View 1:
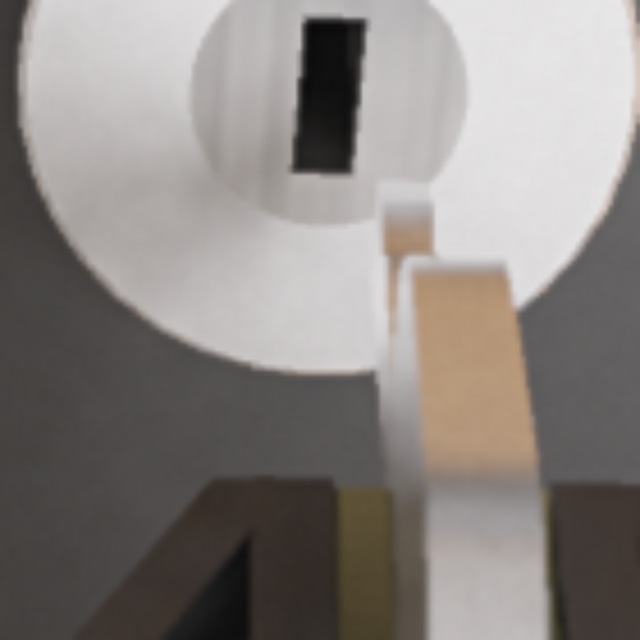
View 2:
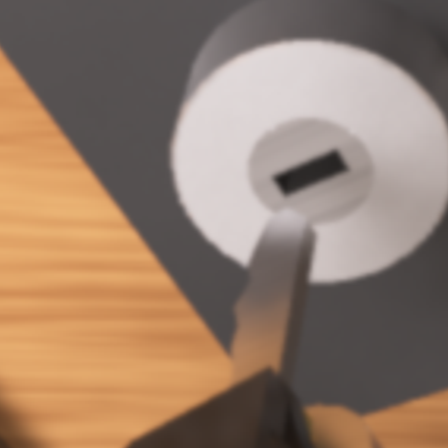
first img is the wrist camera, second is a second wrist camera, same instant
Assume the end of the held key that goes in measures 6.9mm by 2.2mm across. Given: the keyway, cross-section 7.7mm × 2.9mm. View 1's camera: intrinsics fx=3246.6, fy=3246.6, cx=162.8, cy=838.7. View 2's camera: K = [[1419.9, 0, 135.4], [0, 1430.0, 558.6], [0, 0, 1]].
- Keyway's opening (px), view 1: (328, 96)
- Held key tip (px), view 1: (399, 203)
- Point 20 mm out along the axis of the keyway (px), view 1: (334, 279)
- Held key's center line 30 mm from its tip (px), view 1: (427, 545)
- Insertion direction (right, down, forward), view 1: [0.03, -0.56, 0.83]
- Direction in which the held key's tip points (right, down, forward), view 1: [0.03, -0.57, 0.82]
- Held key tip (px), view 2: (284, 220)
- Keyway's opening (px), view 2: (310, 173)
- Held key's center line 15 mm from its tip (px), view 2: (263, 326)
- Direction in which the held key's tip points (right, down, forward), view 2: [0.19, -0.77, 0.62]
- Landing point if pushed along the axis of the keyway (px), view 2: (298, 149)
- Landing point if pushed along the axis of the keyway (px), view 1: (392, 105)
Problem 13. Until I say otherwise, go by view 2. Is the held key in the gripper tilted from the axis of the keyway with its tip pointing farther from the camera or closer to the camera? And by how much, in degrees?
0°
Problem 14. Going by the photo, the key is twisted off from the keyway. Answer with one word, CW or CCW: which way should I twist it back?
CW
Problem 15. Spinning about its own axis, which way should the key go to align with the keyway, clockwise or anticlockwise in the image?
It should go clockwise.
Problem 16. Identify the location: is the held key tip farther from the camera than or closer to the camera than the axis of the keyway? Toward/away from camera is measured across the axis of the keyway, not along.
Closer
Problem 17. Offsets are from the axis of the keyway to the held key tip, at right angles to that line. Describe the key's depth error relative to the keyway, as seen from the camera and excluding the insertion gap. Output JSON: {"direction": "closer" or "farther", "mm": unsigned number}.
{"direction": "closer", "mm": 2.5}
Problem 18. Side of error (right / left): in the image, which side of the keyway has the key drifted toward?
Left
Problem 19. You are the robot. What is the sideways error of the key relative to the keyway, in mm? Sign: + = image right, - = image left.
-1.6 mm
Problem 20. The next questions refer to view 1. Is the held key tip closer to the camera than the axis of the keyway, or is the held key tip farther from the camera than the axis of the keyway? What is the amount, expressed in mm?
Farther, 0.6 mm
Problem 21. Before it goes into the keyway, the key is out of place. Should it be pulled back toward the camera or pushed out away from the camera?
Pulled back
